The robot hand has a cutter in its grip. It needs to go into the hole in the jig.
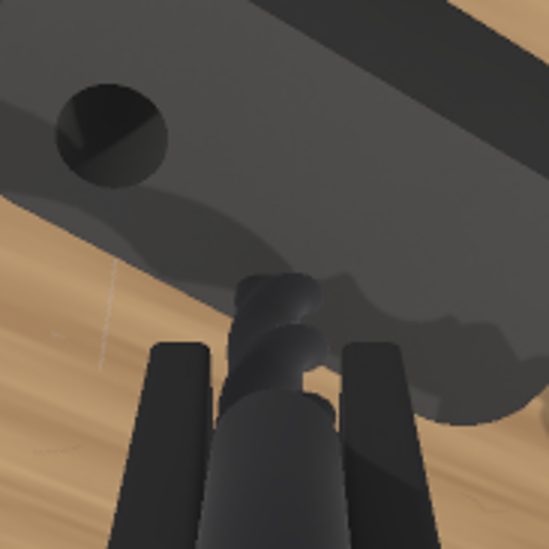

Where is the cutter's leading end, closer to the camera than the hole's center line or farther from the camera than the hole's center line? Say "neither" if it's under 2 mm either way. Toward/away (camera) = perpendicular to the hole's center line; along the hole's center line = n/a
Farther
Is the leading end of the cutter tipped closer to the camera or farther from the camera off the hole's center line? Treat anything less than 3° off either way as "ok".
Farther
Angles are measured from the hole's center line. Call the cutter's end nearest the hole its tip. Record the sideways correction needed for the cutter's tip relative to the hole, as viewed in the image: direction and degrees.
Left, 2°
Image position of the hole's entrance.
(111, 137)
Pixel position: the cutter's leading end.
(279, 295)
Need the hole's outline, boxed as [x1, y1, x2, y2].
[55, 84, 167, 188]
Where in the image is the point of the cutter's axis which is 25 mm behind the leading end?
(278, 345)
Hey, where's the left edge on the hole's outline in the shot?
(55, 131)
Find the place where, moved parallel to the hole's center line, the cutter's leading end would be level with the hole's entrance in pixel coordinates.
(279, 282)
